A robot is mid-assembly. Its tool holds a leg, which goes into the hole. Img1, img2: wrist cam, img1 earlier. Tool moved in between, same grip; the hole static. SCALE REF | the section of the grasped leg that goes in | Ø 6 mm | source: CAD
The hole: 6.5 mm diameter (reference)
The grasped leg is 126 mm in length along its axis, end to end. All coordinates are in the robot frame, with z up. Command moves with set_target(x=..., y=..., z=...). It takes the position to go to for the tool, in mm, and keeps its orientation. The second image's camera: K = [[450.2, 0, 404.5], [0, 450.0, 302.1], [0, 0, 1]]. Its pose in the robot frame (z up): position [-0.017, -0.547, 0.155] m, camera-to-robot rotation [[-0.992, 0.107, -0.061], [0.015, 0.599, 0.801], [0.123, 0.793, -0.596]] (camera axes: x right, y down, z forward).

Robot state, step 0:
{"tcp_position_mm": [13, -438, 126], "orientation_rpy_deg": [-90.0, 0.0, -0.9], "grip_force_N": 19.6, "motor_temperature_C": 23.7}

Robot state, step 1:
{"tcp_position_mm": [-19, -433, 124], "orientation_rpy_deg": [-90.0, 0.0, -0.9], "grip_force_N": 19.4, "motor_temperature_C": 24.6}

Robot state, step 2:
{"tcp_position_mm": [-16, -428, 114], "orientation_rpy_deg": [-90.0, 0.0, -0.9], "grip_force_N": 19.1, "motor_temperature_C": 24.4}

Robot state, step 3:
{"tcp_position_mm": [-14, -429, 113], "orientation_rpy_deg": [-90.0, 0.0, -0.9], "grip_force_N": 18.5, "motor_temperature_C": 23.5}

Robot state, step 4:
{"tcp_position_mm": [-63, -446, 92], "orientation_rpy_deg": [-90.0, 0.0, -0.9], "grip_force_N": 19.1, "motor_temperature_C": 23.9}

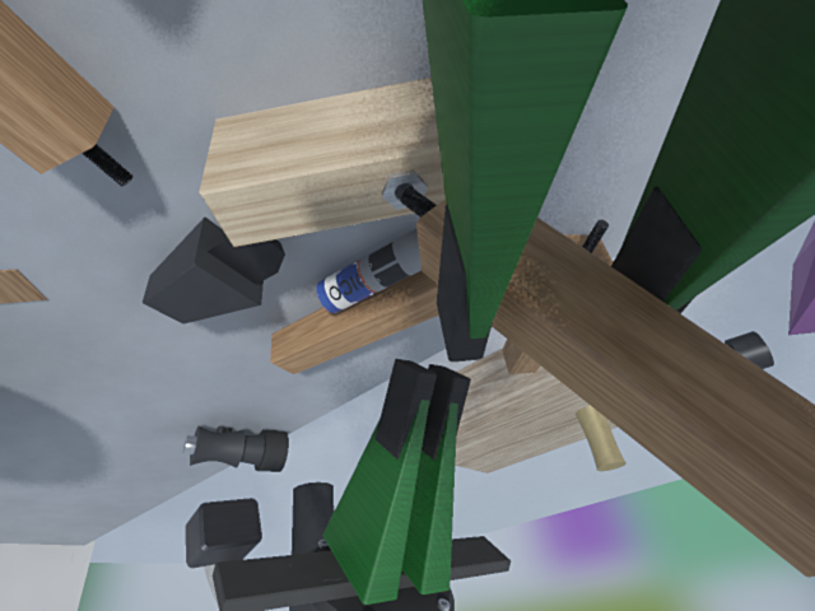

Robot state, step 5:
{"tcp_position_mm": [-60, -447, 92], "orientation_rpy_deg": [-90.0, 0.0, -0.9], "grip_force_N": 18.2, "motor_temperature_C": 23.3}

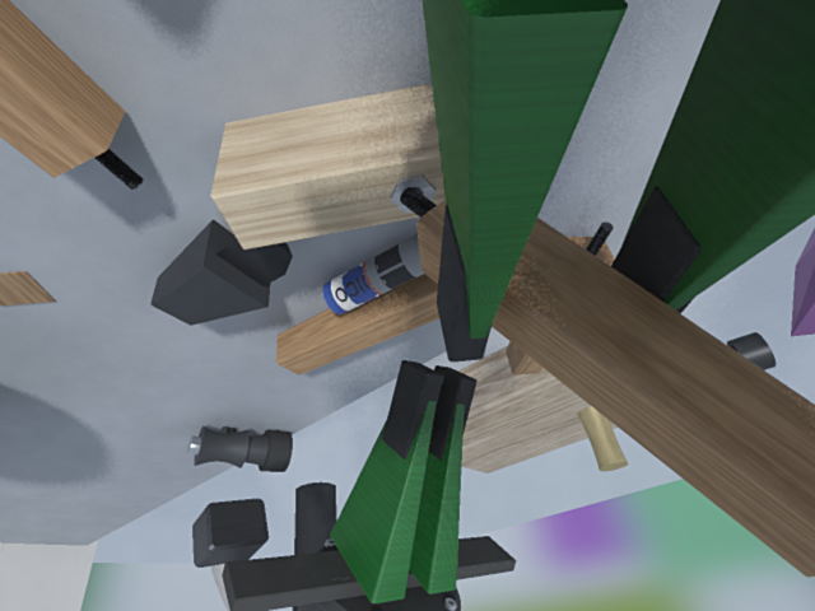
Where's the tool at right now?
[-60, -447, 92]
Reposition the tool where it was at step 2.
set_target(x=-16, y=-428, z=114)
